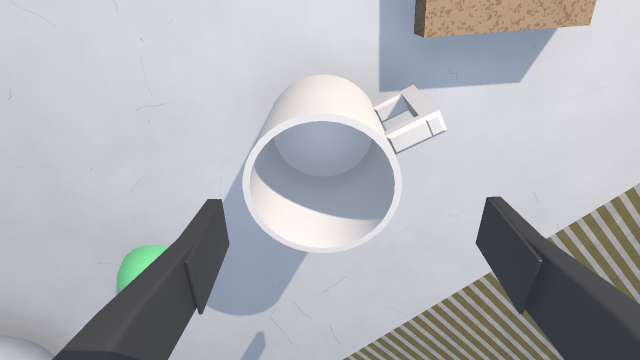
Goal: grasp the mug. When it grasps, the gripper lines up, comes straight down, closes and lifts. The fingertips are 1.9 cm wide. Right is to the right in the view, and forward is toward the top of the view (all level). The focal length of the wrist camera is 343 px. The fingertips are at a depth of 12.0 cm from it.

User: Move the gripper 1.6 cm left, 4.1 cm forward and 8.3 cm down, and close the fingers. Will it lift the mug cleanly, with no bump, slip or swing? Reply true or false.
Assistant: false

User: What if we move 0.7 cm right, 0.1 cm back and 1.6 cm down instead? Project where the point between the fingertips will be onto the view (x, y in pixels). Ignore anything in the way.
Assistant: (366, 200)

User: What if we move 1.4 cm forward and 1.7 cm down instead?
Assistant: (350, 163)

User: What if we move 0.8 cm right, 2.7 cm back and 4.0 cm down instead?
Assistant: (360, 220)

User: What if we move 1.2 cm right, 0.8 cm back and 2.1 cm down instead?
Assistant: (375, 209)

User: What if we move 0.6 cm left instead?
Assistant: (336, 221)

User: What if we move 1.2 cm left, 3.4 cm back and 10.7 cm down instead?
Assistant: (320, 173)

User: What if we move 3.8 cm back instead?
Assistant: (348, 299)

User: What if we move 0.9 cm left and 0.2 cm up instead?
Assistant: (326, 225)
